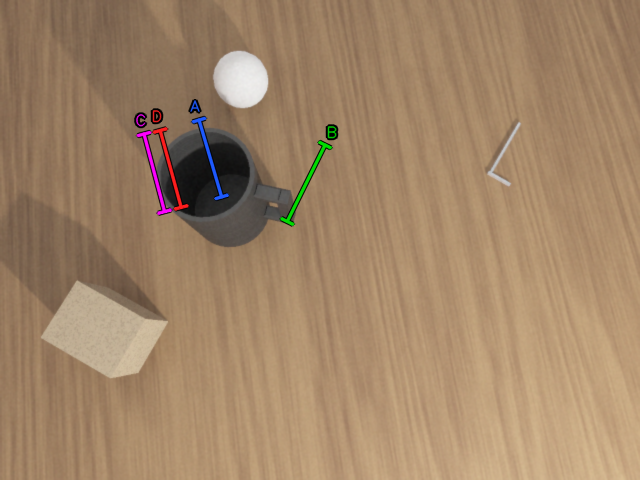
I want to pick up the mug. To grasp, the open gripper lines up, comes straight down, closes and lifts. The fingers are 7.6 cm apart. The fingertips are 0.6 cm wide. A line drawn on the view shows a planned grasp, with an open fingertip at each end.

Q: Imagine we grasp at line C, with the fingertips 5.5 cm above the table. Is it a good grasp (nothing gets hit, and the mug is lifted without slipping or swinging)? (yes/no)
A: no
